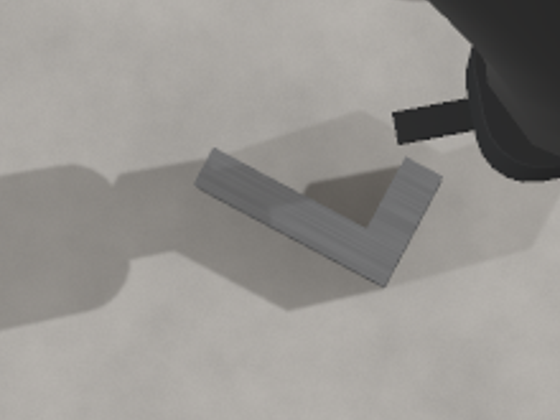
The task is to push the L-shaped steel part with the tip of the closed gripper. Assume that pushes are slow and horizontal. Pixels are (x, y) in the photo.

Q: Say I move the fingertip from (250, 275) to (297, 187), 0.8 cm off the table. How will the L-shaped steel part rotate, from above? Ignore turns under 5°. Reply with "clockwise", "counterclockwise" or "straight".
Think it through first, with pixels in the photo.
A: In the photo, it goes mostly up.
The center of mass is at (329, 215).
The push's line passes left of the center of mass.
Pushing up, left of the center of mass, turns it clockwise.
Answer: clockwise
